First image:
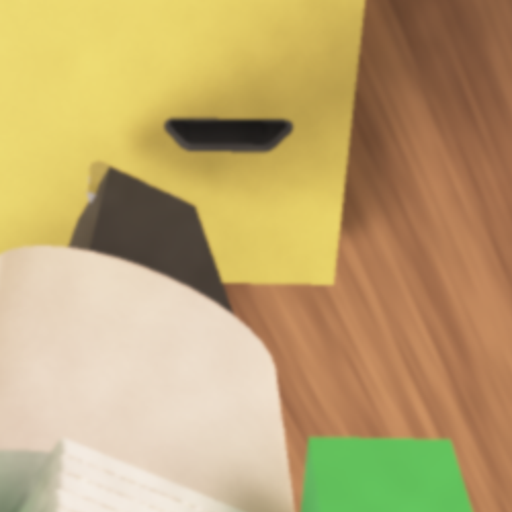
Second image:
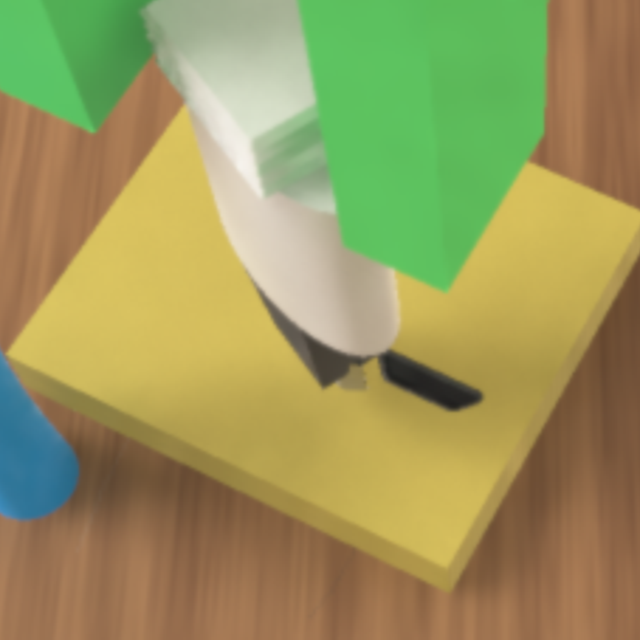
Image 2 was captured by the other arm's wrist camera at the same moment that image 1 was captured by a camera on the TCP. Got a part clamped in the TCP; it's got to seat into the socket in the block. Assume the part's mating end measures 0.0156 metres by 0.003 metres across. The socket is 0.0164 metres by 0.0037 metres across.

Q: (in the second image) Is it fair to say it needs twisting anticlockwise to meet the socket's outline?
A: Yes

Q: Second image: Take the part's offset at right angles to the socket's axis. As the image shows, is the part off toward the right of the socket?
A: No

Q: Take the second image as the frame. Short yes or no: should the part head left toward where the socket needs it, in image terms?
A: No

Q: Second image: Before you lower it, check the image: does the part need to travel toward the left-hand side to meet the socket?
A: No

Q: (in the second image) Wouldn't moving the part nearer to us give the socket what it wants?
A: Yes
